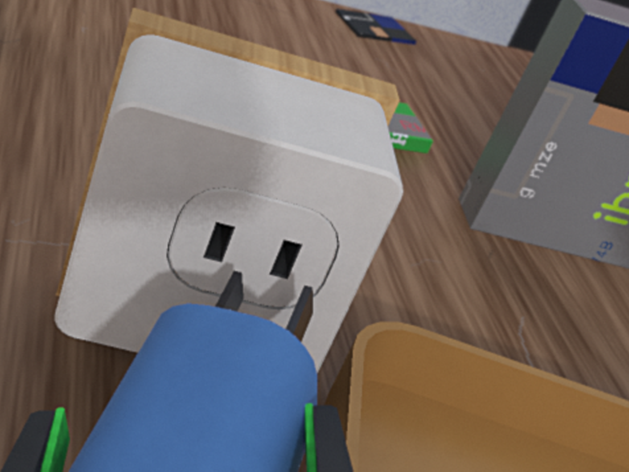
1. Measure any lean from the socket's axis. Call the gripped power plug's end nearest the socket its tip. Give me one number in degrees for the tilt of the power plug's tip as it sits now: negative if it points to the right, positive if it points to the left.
-19°
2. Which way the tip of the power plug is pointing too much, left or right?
It points too much to the right.
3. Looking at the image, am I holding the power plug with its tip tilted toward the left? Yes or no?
No
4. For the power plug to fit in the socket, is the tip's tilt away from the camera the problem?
No
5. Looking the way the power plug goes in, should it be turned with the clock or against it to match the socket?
With it
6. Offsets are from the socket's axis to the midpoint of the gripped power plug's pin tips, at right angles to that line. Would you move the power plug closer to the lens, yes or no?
Yes
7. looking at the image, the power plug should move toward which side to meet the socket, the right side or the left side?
the left side
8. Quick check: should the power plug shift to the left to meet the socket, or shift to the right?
It should shift to the left.
